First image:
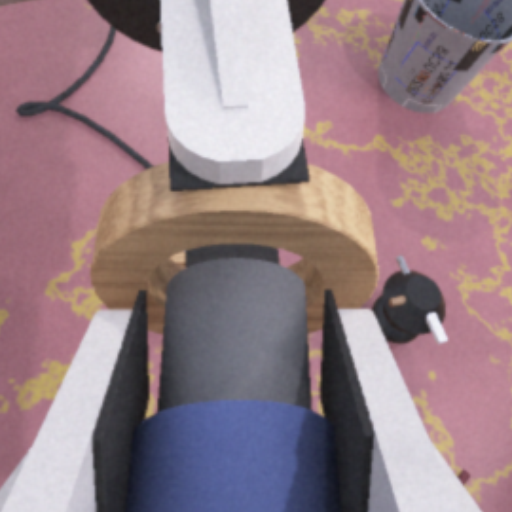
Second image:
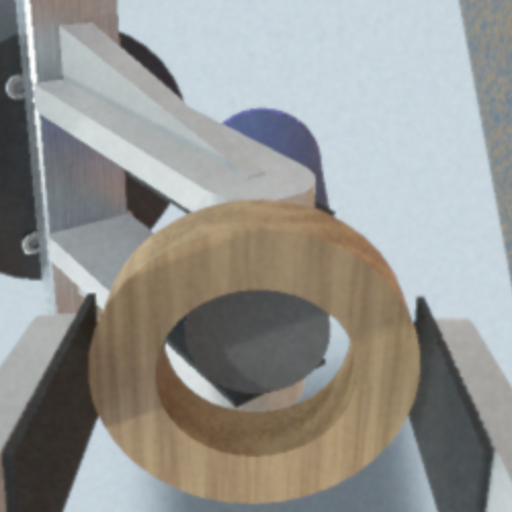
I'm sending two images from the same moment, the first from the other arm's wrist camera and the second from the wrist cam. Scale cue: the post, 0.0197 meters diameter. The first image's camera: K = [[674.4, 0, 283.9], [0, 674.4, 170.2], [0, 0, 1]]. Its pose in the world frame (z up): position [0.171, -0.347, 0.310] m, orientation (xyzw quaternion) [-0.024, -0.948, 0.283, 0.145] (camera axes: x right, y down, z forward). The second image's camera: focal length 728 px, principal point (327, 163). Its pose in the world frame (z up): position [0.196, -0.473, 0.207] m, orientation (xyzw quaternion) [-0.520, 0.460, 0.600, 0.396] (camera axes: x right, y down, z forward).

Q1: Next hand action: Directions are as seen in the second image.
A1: It's lined up and straight, so guide it straight on.
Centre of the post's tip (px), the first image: (236, 292)
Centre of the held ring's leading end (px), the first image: (236, 288)
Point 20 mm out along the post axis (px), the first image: (237, 179)
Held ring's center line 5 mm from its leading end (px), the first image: (236, 257)
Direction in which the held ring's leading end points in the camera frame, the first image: [0.03, 0.80, -0.60]
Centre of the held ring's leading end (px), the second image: (258, 336)
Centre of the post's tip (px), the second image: (258, 333)
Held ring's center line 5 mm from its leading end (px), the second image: (257, 359)
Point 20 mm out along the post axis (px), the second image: (255, 438)
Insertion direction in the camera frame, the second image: [-0.07, -0.36, 0.93]
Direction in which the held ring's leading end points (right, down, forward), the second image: [-0.07, -0.36, 0.93]
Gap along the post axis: 0.7 mm
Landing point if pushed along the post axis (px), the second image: (258, 333)
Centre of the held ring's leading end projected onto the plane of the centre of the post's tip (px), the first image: (236, 292)
